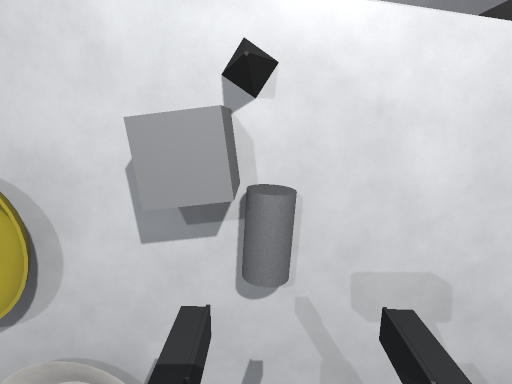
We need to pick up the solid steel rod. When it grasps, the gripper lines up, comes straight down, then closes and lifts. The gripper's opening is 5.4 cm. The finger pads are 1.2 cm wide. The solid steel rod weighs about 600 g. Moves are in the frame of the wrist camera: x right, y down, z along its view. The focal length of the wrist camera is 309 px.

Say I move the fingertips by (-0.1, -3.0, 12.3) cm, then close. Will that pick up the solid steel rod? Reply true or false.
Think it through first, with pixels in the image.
Open fingertips: (234, 207) and (309, 208)
Their height above the table: 3.1 cm
Way in: clear.
The fingers overlap it by 0.7 cm from their tips.
They meet a corner or a slope.
That's too steep for friction to hold.
Answer: false

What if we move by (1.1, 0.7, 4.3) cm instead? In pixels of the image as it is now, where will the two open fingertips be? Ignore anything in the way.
(247, 296) and (365, 298)

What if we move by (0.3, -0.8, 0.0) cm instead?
(220, 297) and (389, 299)
